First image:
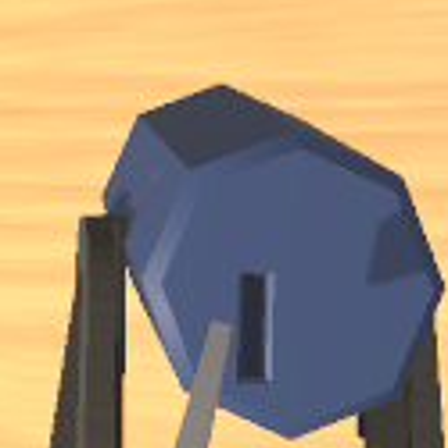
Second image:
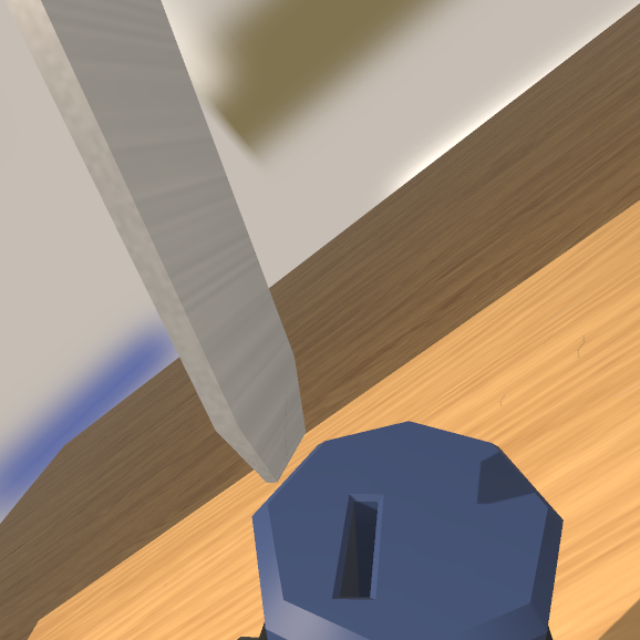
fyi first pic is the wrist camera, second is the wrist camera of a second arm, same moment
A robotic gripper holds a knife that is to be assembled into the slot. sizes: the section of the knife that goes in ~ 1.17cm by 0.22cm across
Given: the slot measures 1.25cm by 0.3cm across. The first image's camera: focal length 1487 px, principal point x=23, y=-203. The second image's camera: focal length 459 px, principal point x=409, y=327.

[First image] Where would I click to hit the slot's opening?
x=255, y=327

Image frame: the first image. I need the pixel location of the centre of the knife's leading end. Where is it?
x=216, y=357

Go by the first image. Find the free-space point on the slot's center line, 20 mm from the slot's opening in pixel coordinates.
x=290, y=375

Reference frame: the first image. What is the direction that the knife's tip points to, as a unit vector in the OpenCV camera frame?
[0.19, 0.11, 0.98]

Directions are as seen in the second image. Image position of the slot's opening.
x=360, y=540

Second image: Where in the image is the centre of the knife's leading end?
x=287, y=455

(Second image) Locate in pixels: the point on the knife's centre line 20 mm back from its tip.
x=208, y=268

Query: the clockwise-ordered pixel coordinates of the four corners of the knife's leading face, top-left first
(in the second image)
x=296, y=433, x=305, y=432, x=277, y=482, x=266, y=482

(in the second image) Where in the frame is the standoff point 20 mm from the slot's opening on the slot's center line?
x=353, y=389

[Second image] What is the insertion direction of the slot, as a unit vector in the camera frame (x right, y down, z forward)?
[-0.01, 0.91, 0.42]

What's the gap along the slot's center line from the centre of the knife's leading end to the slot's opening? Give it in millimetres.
12.2 mm

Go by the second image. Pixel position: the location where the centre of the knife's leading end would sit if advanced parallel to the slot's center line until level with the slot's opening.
x=298, y=542

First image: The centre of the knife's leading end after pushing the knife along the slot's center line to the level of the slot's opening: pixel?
x=200, y=328

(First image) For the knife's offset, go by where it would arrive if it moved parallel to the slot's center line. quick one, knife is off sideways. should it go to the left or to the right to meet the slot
to the right

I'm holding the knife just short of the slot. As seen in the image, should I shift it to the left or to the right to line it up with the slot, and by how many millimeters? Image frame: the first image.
To the right, 6.9 mm

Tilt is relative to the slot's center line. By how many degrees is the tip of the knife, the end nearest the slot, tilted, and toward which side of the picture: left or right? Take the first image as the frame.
13° to the right

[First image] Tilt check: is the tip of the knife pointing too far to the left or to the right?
right

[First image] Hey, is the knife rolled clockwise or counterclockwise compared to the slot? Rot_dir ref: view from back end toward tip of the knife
clockwise

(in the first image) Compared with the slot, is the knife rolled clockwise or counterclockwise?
clockwise

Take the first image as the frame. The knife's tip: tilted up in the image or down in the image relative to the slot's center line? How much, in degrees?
1° down

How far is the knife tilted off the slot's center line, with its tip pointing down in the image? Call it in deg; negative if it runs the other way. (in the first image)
1

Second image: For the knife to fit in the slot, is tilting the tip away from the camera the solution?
Yes

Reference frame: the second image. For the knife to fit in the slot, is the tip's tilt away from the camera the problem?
No

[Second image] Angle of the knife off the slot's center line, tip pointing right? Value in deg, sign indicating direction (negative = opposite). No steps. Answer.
13

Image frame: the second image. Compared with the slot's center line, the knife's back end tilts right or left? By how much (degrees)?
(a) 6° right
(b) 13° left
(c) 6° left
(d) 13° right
b
